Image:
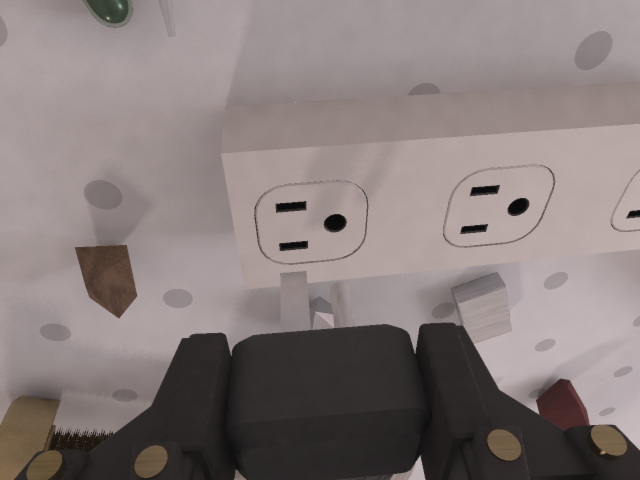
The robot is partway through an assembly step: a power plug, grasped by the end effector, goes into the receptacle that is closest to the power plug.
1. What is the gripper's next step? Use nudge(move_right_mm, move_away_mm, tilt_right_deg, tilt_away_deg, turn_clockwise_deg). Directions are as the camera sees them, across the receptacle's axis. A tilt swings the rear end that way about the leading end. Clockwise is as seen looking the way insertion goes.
nudge(2.0, -11.1, 3, -1, 1)
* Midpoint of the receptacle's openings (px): (312, 225)
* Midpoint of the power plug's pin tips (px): (315, 289)
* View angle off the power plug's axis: 48°
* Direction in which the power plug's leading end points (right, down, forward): [-0.08, -0.65, 0.76]
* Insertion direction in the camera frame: [-0.13, -0.63, 0.76]
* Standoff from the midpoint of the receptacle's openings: 11.6 mm
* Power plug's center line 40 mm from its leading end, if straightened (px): (342, 450)
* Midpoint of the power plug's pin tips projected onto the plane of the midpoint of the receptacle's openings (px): (310, 258)
